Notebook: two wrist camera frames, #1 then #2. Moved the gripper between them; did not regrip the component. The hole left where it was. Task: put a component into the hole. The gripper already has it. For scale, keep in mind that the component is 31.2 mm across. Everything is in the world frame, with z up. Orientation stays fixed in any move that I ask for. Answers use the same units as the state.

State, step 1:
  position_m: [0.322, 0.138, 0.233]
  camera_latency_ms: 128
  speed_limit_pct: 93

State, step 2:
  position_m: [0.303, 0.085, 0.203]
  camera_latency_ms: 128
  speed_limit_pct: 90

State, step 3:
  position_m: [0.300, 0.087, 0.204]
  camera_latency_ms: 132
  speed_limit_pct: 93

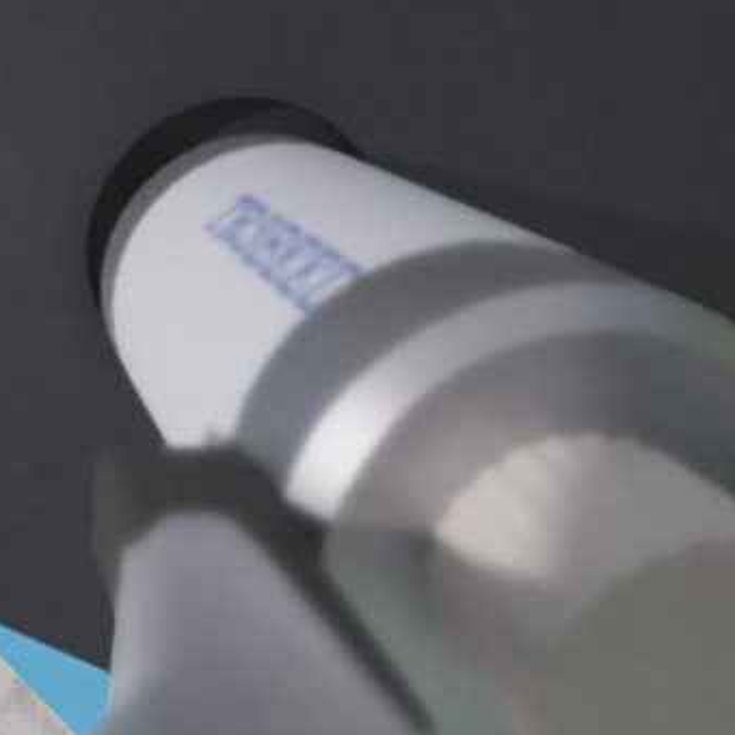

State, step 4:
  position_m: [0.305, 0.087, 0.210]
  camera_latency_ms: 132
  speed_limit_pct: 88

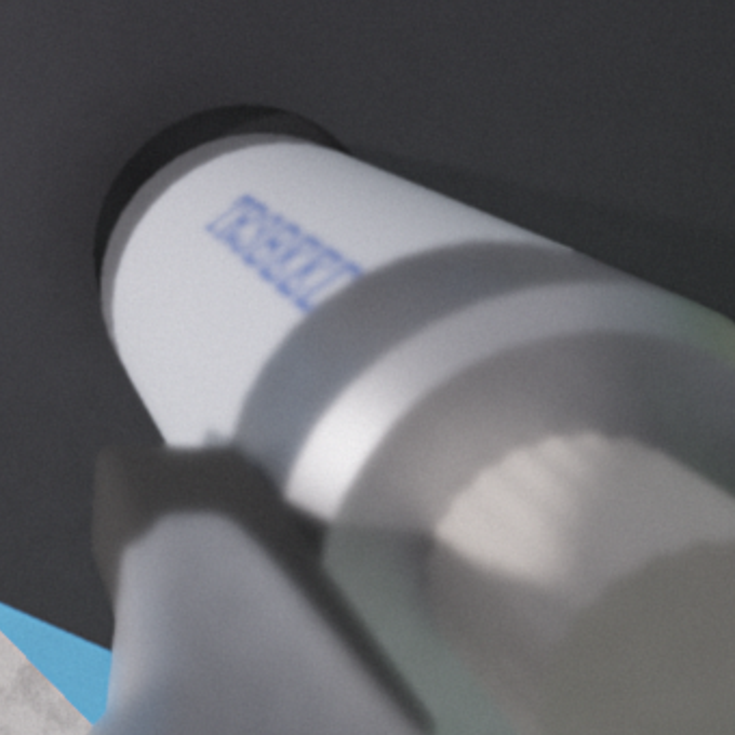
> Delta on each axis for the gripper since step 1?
[-0.017, -0.051, -0.023]
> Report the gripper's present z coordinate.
0.210 m
